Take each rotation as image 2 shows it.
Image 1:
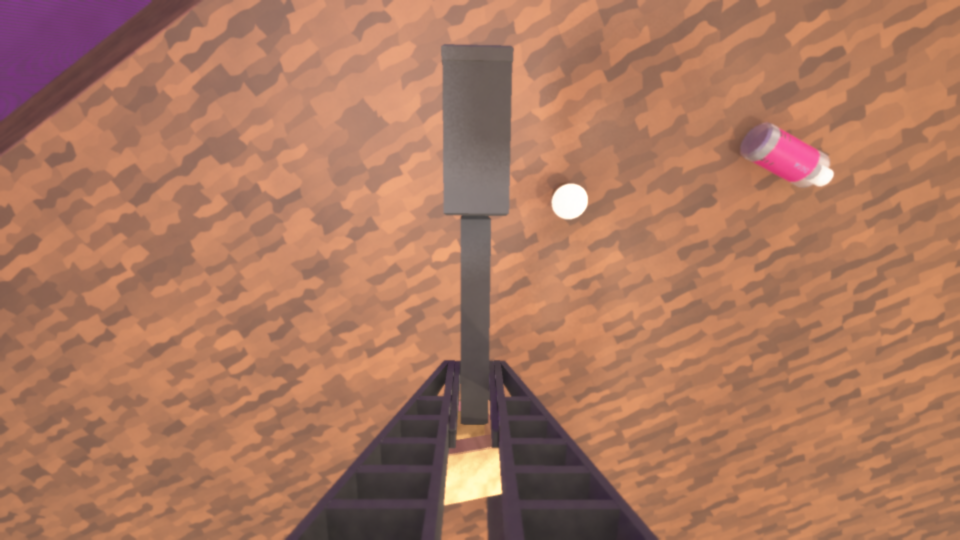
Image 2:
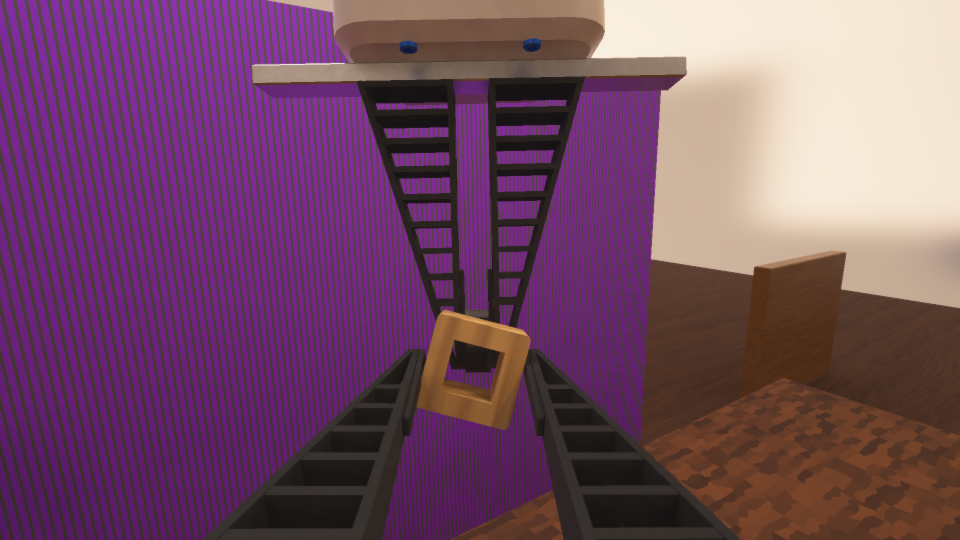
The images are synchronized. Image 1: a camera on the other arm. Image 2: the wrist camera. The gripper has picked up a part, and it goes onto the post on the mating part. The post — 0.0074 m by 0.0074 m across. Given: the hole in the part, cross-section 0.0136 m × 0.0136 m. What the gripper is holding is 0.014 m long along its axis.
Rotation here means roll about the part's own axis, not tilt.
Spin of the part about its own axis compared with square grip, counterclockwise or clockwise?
clockwise
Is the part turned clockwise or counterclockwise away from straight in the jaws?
clockwise
